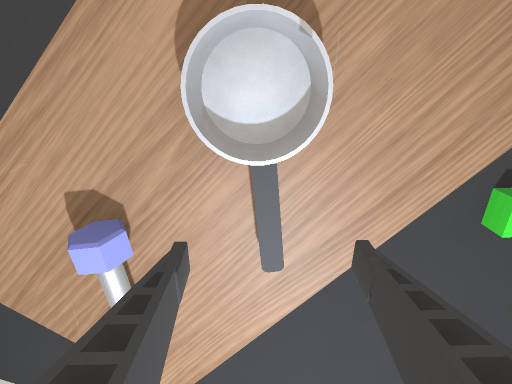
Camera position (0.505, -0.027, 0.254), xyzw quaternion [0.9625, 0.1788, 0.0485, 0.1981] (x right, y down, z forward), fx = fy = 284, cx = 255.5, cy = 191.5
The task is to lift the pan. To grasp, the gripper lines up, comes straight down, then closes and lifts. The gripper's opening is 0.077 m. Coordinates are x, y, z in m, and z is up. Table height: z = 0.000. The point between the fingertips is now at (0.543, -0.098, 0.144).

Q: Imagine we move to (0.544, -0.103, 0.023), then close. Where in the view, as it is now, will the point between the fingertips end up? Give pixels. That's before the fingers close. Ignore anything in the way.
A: (259, 175)

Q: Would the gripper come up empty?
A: No.
